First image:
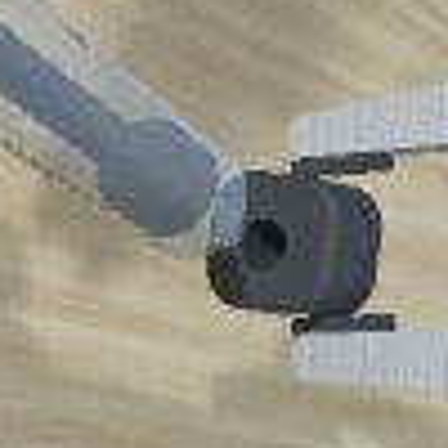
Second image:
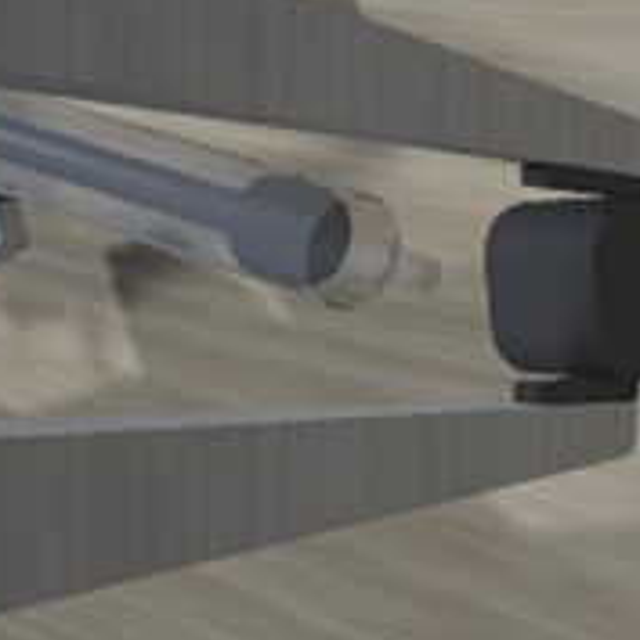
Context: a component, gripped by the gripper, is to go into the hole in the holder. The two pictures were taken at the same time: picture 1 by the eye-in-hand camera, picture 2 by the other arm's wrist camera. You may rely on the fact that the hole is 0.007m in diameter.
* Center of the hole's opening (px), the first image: [263, 244]
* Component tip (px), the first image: [228, 230]
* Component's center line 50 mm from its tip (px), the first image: [42, 90]
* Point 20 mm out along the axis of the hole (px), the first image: [190, 235]
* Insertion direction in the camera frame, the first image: [0.38, 0.16, 0.91]
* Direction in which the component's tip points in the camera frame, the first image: [0.29, 0.38, 0.88]
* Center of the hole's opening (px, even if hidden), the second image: [548, 288]
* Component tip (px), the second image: [429, 276]
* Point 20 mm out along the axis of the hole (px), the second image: [421, 282]
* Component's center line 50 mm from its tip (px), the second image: [123, 177]
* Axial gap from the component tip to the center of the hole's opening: 15 mm
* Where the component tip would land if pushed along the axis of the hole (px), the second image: [529, 280]
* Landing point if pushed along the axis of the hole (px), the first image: [282, 238]
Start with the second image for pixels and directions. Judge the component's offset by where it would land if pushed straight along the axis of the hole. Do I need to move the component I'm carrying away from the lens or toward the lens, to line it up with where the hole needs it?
I need to move it away from the lens.
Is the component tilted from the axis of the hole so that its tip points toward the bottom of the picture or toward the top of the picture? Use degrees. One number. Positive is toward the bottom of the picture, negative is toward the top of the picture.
+13
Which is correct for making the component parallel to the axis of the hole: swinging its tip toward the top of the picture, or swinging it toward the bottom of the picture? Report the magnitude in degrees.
Up, 13°
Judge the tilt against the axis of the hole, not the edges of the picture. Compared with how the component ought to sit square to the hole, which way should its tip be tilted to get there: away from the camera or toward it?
Toward it
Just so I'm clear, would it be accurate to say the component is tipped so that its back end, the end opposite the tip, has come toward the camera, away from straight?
Yes
